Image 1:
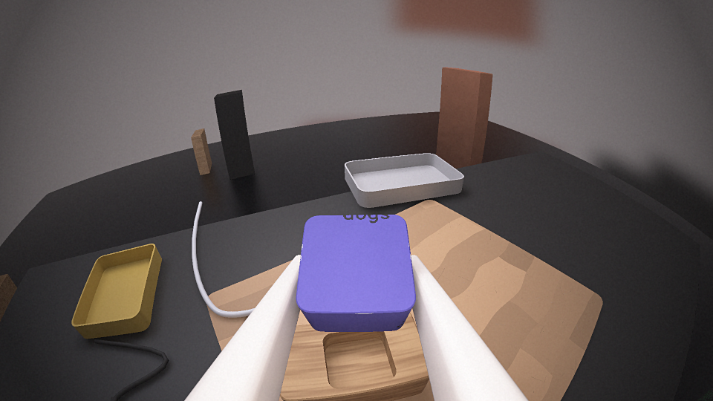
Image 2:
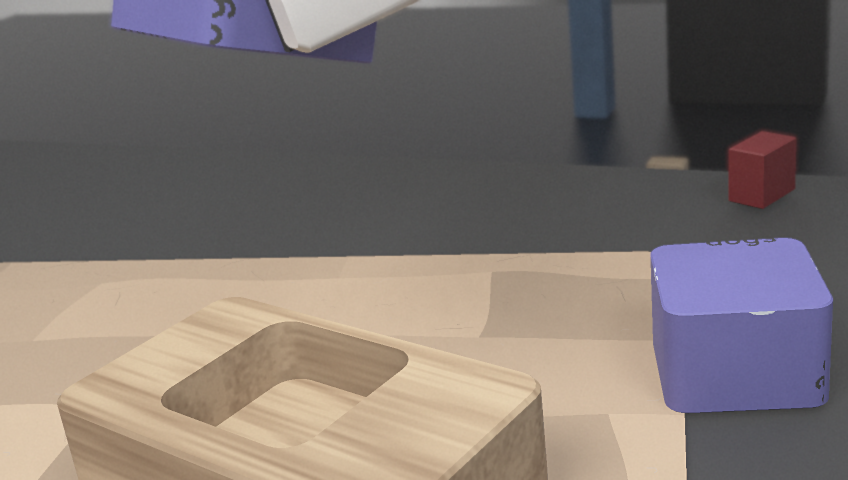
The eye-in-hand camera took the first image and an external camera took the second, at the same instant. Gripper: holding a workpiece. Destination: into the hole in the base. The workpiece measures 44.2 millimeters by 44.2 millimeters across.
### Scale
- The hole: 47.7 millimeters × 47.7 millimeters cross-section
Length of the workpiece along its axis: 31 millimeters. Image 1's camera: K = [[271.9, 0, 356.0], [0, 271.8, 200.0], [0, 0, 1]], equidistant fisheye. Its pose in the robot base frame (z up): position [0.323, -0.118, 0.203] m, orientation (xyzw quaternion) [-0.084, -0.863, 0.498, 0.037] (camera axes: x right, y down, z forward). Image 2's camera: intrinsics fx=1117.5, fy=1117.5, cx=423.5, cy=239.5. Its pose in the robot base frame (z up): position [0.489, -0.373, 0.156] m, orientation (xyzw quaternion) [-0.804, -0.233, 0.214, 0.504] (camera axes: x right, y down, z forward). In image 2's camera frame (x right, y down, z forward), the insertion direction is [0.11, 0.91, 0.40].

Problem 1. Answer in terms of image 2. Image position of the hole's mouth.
(285, 378)

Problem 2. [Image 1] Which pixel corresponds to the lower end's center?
(356, 288)

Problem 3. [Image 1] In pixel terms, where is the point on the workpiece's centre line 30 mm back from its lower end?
(355, 260)

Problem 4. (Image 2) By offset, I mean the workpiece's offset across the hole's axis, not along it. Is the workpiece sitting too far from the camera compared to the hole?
Yes

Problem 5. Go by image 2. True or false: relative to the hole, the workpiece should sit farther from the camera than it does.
False

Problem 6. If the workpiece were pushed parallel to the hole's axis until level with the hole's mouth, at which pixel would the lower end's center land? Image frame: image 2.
(299, 369)

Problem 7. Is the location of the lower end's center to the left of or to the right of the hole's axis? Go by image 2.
Right

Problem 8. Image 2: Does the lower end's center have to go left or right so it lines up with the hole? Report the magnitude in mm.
Left, 3.6 mm

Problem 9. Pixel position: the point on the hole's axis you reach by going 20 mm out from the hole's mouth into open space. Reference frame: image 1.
(357, 343)

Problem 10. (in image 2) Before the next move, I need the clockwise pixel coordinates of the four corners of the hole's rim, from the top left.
(148, 401), (281, 316), (420, 355), (291, 454)

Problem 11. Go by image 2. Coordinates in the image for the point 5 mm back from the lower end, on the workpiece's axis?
(244, 22)

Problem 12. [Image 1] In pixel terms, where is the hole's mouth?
(358, 356)

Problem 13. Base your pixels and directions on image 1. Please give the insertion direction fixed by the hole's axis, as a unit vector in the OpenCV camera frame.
[0.02, 0.86, 0.50]

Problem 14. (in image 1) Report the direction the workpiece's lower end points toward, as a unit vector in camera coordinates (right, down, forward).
[0.02, 0.65, 0.76]

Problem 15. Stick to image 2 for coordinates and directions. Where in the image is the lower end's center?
(241, 45)

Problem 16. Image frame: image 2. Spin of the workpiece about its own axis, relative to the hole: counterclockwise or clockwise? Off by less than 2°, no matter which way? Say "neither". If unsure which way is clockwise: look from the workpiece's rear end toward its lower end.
Clockwise

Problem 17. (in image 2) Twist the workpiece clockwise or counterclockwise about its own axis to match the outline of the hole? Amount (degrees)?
Counterclockwise, 11°

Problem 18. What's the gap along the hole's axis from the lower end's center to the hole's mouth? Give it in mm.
82.2 mm

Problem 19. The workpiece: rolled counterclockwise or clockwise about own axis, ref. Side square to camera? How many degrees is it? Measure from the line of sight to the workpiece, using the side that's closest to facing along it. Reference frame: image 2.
Counterclockwise, 34°

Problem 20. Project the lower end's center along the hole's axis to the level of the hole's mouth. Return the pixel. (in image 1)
(359, 361)

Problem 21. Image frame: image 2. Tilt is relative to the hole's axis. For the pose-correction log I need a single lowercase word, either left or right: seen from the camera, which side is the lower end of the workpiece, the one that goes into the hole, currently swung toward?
left

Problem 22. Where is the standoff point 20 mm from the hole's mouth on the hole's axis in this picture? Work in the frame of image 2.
(272, 306)

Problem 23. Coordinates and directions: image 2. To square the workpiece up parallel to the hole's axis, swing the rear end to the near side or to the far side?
Near side

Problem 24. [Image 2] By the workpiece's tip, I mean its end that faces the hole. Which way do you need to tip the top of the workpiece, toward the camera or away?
toward
